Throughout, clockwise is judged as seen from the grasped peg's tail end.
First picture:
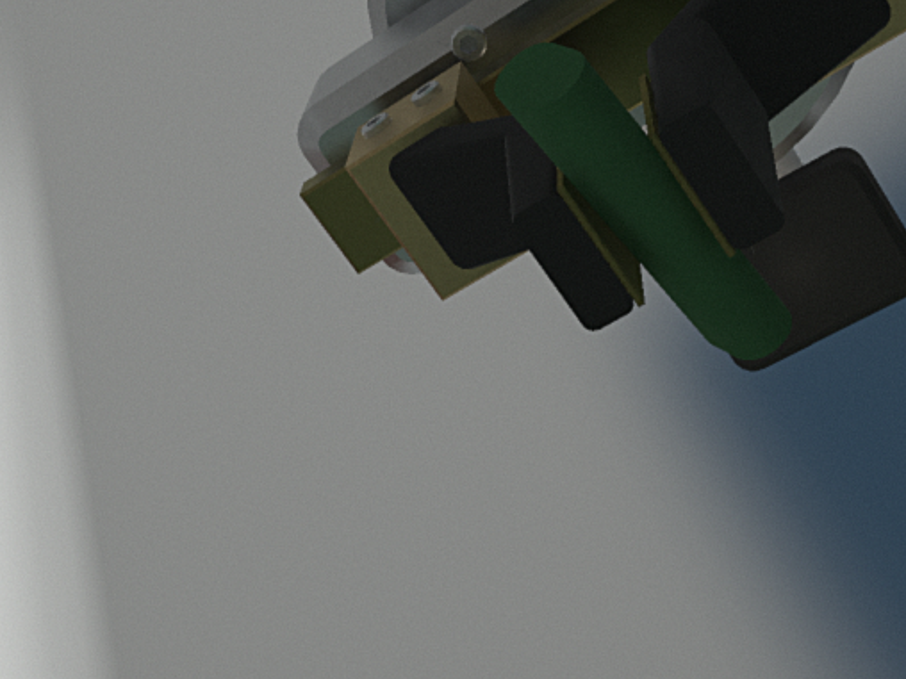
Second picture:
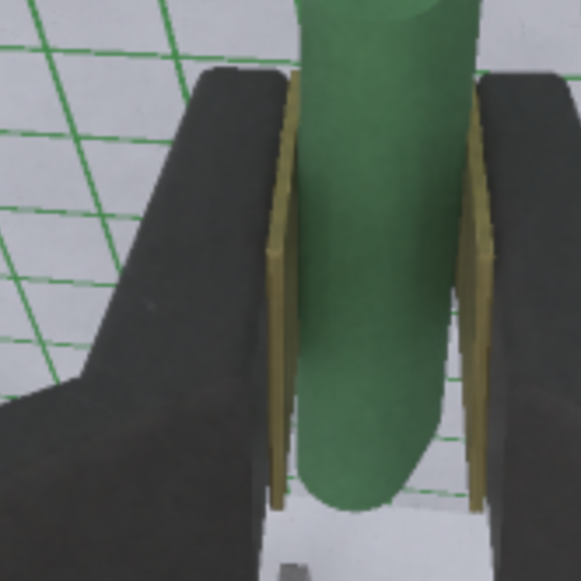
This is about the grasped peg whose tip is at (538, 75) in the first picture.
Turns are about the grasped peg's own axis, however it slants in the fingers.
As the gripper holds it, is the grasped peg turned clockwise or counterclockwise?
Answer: Clockwise
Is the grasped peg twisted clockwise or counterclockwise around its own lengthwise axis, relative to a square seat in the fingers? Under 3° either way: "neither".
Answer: Clockwise
